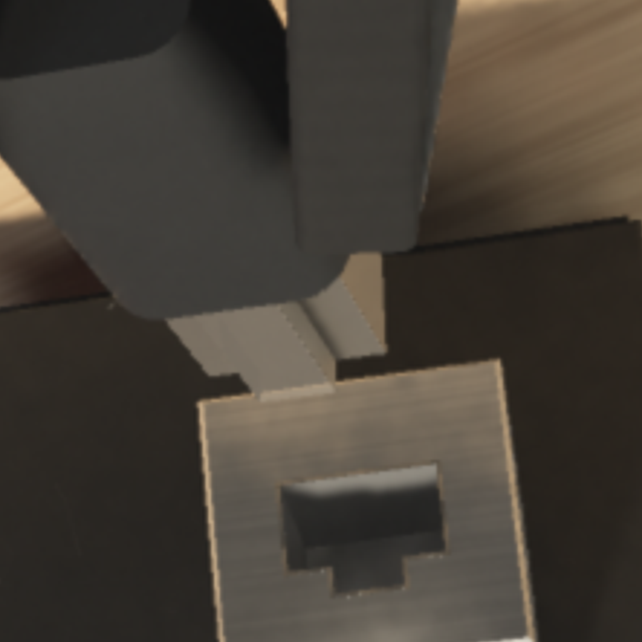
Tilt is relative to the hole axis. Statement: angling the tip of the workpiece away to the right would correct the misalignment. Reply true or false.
false
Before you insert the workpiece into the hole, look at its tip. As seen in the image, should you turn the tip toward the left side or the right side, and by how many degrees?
The left side, 7 degrees
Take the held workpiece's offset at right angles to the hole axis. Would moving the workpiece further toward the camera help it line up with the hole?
Yes
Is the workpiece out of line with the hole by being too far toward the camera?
No
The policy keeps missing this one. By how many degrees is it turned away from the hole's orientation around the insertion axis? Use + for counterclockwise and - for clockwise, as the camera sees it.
-4°
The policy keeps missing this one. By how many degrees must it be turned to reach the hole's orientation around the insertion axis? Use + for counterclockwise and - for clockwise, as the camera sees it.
4°
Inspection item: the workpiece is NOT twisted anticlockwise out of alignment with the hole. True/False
True
